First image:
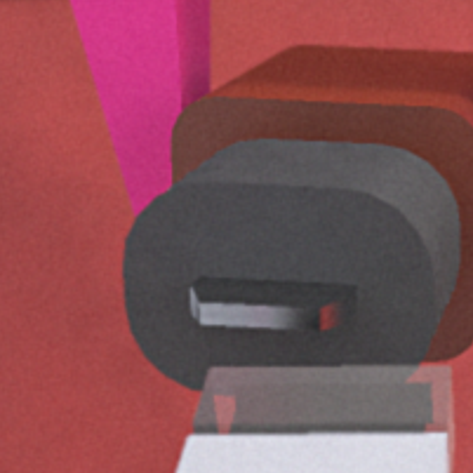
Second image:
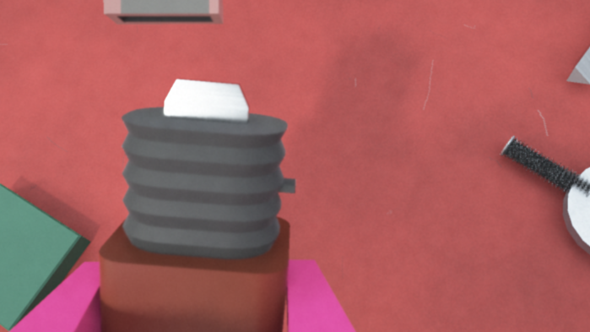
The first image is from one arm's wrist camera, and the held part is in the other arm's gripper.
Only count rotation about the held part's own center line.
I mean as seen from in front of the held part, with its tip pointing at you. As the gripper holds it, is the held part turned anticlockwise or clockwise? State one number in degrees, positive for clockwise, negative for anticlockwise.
2
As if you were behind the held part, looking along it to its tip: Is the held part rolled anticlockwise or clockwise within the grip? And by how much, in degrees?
2 degrees anticlockwise
